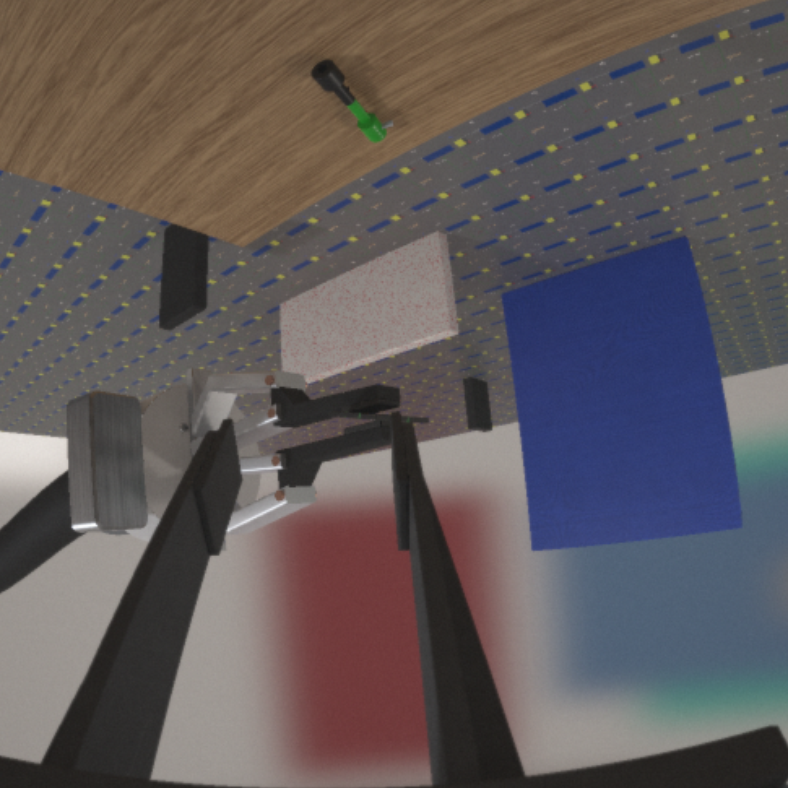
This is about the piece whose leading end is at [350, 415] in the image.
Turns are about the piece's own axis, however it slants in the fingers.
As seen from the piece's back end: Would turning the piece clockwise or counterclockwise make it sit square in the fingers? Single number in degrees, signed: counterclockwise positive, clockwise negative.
-15
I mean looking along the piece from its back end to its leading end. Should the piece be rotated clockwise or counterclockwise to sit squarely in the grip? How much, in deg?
clockwise, 15°
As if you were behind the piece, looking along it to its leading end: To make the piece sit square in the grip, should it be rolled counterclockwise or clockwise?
clockwise
